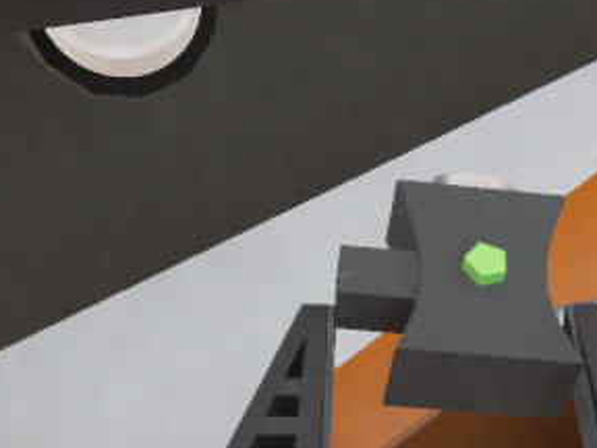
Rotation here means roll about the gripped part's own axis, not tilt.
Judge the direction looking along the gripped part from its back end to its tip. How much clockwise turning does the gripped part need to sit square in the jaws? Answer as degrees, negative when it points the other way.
-7

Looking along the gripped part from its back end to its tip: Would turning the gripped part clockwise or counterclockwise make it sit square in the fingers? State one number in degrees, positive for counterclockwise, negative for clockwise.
7

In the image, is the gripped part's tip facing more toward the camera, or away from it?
away

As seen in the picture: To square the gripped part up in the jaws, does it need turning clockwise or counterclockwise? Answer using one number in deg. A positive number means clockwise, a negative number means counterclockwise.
-7

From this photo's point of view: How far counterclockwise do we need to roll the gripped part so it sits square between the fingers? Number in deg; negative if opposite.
7
